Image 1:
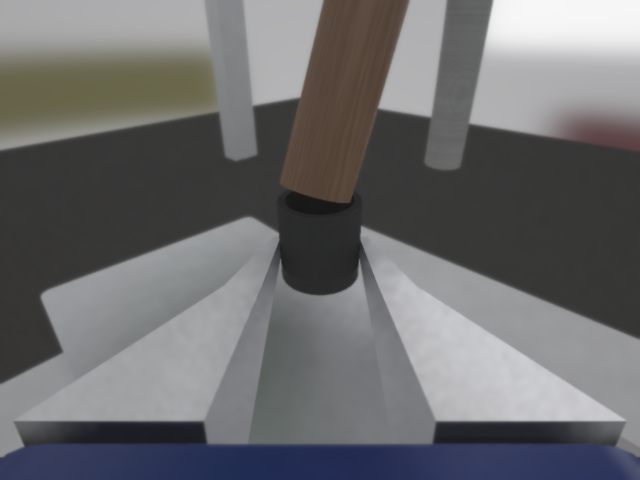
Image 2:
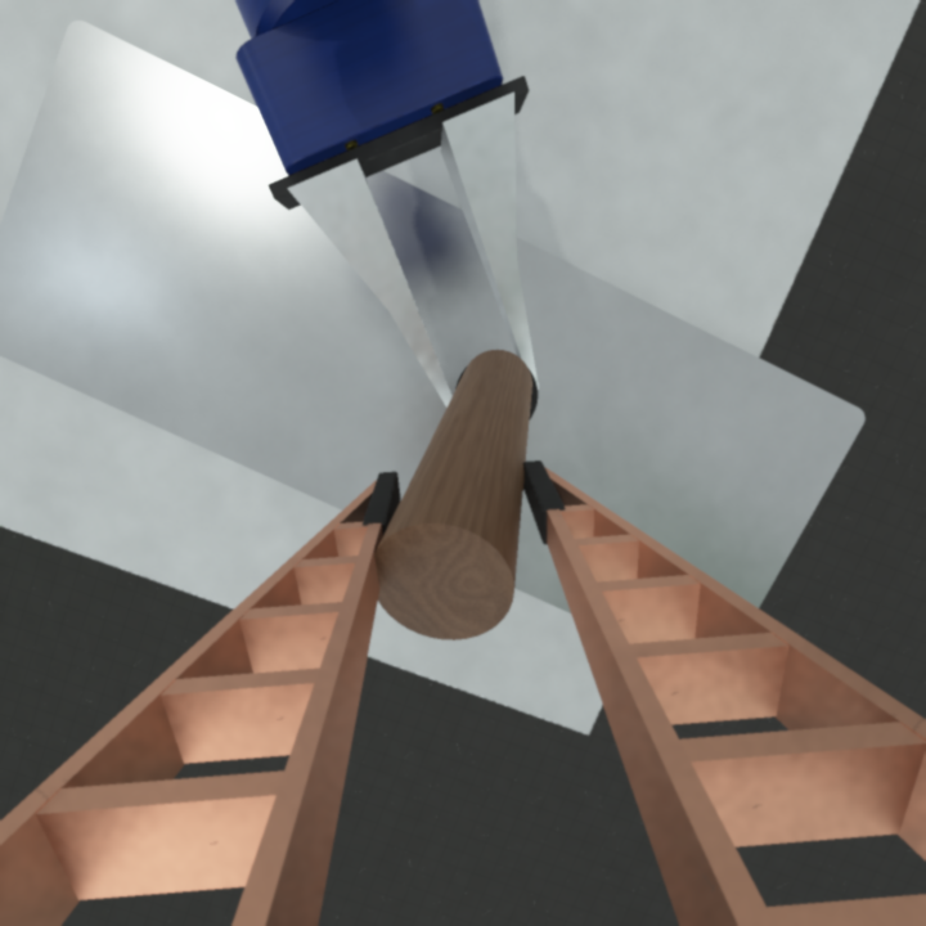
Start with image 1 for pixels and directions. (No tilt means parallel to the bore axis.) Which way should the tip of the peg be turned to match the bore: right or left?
Right
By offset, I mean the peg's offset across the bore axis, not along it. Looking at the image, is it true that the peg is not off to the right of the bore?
Yes
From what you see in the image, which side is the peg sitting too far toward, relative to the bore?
The left
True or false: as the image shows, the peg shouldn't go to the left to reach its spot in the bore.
True
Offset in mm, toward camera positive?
4.4 mm
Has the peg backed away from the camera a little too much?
No
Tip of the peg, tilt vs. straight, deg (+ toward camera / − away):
14°
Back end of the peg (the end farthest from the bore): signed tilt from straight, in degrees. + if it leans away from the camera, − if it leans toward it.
14°
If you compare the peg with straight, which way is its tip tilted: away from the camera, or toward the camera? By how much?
Toward the camera, 14 degrees
